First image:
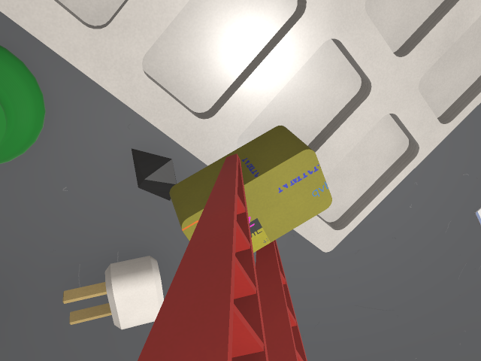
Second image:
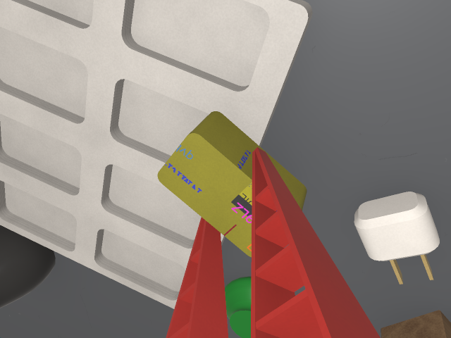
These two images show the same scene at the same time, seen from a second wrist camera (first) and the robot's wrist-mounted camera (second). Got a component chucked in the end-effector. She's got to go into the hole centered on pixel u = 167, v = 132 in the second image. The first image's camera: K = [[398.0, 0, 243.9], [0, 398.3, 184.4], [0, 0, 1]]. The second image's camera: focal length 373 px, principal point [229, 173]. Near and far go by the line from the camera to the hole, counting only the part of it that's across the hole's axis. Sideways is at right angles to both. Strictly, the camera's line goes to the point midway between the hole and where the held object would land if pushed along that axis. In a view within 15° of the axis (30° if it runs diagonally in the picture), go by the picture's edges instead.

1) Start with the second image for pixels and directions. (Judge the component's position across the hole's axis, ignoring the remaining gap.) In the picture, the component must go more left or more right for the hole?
More left
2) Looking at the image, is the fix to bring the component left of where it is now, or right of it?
The fix is to bring it left.
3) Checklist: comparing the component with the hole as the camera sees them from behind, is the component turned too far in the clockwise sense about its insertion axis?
Yes
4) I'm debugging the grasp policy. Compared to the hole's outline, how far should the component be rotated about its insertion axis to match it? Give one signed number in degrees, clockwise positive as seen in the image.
-20°
